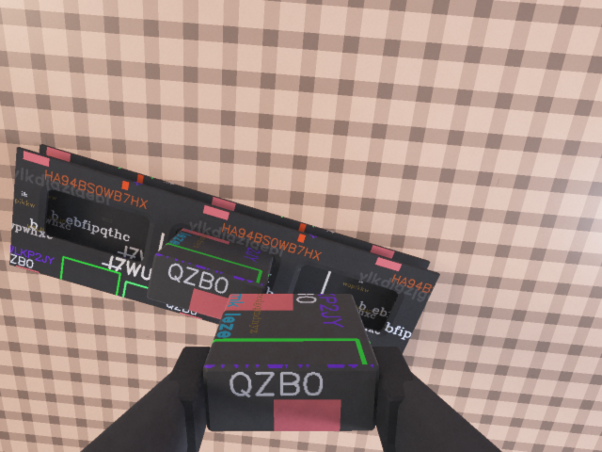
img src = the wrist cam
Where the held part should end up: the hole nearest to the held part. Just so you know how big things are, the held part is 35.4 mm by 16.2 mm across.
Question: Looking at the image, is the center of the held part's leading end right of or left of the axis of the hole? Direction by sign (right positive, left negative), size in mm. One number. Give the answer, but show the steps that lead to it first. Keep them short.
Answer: Leading end at (290, 317), hole at (343, 300)
Gap along the axis ≈ 27.1 mm
Pushed straight in, it lands at (294, 275)
Its miss has a component of 47.6 px left
Scale that way ≈ 2.7 px/mm
Offset = 47.6 / 2.7 = 17.6 mm
Answer: -17.6
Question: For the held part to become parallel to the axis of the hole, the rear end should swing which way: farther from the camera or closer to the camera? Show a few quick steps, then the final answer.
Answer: If it were straight, the held part would be seen about 33° from end-on
It's seen about 31° from end-on
Its rear end leans 33 - 31 = 2° closer to the camera, so its leading end points farther from the camera
Answer: farther
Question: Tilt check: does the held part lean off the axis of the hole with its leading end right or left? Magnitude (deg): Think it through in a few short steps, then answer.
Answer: Leading end at (290, 317)
30 mm back along its center line: (291, 394)
If it were straight, that would be at (284, 399)
The difference has a component of 7.6 px right
At about 4.76 px/mm, that's 7.6 / 4.76 = 1.6 mm
Its rear end leans asin(1.6 / 30) = 3° that way, so its leading end points left
Answer: 3° left
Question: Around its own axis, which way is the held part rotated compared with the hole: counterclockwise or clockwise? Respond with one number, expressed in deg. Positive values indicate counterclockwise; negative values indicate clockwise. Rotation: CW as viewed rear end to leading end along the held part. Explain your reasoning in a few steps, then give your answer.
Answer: Across its leading end, its midline runs from (233, 317) to (348, 317)
Matched to the hole, that would run from (235, 302) to (345, 332)
So it's rolled about 17° counterclockwise
Answer: 17
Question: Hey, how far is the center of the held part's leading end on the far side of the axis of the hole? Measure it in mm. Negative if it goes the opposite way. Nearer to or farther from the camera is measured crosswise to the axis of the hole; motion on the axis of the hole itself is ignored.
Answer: -11.1
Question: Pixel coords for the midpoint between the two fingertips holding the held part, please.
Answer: (291, 370)
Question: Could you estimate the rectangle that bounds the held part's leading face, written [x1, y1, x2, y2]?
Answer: [232, 295, 349, 339]
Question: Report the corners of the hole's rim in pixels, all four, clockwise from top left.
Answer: (302, 264), (400, 293), (382, 334), (288, 307)
